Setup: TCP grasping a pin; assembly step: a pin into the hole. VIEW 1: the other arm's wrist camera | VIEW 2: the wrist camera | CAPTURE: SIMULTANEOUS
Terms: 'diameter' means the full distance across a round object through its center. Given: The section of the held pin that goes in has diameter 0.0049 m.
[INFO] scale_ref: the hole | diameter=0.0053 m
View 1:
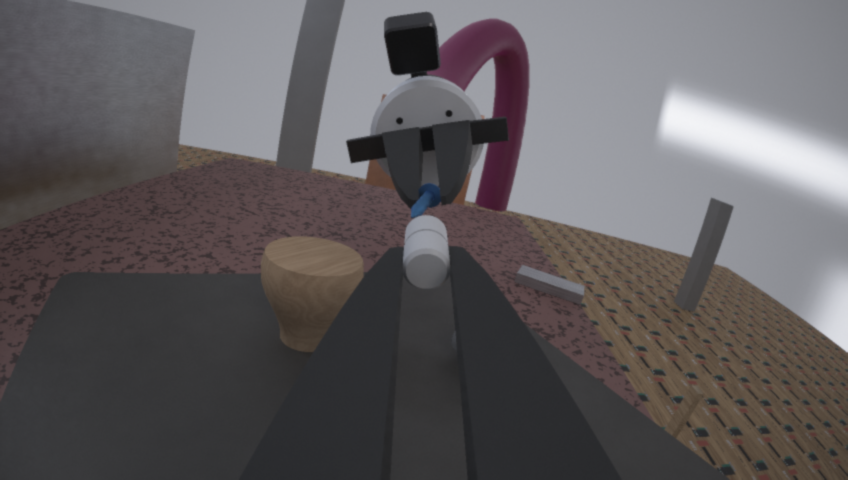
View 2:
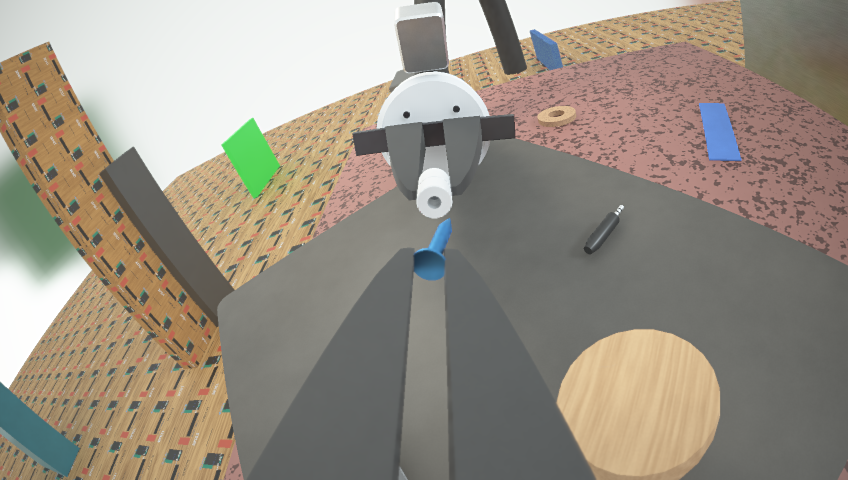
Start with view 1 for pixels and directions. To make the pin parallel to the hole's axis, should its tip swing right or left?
Right

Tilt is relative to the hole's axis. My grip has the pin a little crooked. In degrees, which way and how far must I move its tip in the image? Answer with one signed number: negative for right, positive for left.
-14.6°

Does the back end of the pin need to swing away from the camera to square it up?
No

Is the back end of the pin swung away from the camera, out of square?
Yes

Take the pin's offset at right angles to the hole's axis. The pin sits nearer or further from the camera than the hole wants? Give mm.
Further, 1.0 mm.

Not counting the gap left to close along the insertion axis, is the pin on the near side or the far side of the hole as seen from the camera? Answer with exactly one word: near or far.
far
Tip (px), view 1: [411, 217]
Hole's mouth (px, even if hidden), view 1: [426, 233]
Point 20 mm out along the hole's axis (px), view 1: [425, 210]
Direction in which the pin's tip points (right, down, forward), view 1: [-0.25, 0.39, -0.89]
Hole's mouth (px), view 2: [434, 202]
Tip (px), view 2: [449, 218]
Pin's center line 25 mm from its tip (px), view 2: [431, 258]
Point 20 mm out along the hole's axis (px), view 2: [434, 224]
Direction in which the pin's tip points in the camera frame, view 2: [0.26, -0.52, 0.81]
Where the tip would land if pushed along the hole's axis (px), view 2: [448, 202]
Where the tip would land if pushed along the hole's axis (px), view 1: [410, 235]

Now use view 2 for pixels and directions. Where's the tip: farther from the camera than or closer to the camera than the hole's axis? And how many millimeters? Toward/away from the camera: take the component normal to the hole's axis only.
Farther, 0.4 mm
